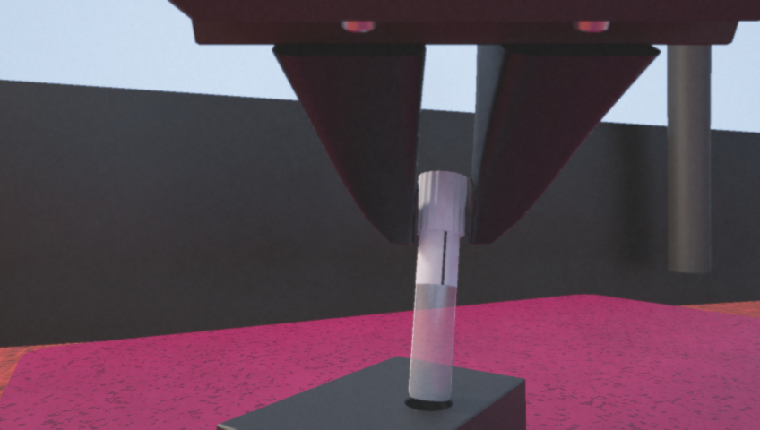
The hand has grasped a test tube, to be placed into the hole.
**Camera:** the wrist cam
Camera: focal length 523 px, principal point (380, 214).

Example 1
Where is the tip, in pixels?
(429, 397)
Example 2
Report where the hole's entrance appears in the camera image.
(428, 402)
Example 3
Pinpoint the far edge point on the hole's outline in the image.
(428, 394)
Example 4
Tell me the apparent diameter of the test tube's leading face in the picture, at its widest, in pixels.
38
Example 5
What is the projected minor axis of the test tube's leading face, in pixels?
5
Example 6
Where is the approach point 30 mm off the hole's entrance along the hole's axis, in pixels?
(428, 264)
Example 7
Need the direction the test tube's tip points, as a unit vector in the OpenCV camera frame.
[-0.08, 0.98, -0.19]
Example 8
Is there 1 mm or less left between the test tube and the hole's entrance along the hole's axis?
Yes
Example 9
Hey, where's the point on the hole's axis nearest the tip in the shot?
(428, 397)
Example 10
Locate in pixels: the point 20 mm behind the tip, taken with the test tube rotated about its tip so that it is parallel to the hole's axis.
(429, 306)
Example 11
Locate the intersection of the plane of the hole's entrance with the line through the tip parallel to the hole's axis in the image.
(429, 402)
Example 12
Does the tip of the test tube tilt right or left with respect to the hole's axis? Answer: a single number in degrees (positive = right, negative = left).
-4
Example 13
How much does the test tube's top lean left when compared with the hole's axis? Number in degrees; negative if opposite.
-4
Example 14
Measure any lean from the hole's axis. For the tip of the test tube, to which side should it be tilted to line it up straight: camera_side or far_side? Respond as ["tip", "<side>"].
["tip", "far_side"]
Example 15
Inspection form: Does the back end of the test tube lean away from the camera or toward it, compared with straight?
The back end leans 11° away from the camera.
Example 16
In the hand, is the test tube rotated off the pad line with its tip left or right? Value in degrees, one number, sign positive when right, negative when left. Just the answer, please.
-5
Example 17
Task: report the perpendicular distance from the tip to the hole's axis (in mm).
0.2
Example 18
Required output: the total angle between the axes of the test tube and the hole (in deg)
12
